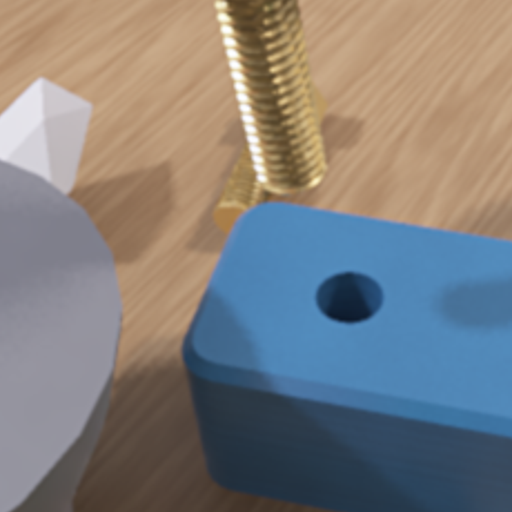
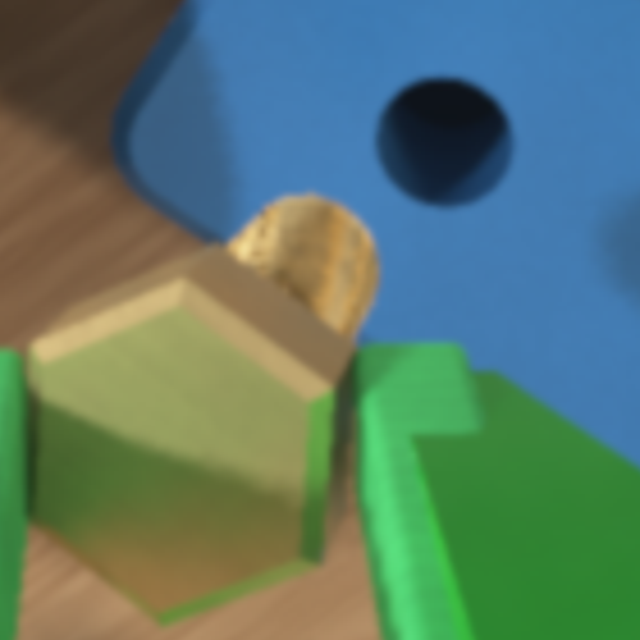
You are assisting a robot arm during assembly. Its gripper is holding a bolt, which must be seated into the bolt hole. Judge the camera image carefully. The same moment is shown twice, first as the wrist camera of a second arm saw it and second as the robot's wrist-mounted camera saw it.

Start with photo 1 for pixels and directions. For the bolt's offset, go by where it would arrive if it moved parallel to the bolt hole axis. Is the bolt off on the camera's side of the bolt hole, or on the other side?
the camera's side
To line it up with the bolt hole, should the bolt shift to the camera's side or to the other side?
the other side
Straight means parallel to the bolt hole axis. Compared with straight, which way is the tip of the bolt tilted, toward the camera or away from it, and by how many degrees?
Toward the camera, 4.9°
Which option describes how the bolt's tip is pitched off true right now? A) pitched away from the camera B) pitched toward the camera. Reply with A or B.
B
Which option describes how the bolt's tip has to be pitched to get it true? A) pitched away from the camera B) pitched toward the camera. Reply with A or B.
A
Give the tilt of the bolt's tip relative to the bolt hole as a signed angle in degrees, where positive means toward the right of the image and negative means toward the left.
+6.0°
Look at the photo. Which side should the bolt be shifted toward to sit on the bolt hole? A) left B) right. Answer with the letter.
B
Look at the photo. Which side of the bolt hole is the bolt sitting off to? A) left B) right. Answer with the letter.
A
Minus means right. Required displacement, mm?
-8 mm
